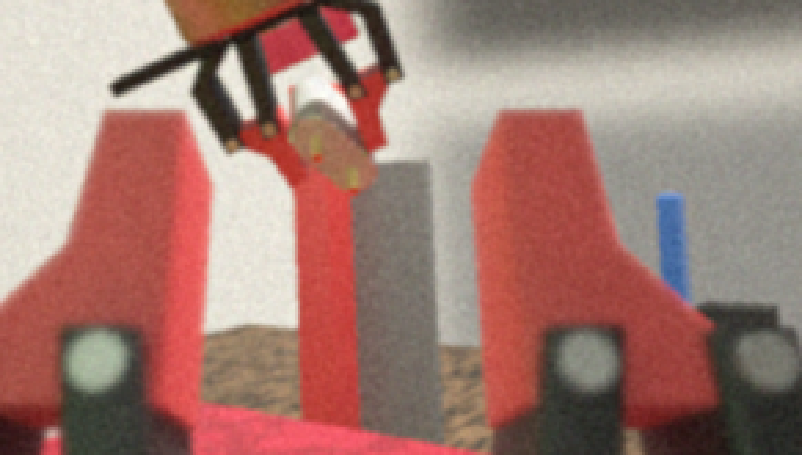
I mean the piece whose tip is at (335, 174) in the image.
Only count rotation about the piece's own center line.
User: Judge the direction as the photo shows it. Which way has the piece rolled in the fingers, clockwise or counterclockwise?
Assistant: Counterclockwise
